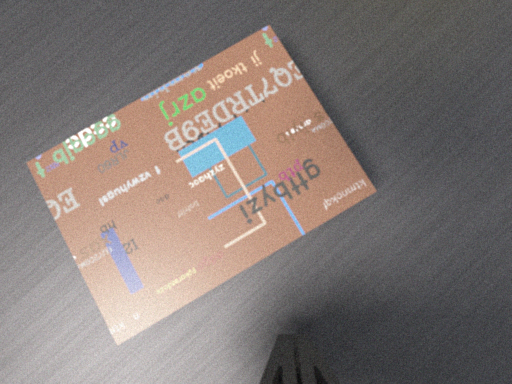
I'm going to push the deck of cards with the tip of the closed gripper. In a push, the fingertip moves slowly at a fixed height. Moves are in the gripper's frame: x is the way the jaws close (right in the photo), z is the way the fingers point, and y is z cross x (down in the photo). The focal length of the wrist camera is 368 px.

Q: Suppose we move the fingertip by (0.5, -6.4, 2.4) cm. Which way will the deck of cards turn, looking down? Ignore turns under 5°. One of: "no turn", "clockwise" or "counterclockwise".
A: counterclockwise

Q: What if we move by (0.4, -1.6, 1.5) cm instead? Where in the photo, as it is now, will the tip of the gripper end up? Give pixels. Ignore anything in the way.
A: (302, 280)

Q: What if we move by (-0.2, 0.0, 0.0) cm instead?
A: (288, 345)
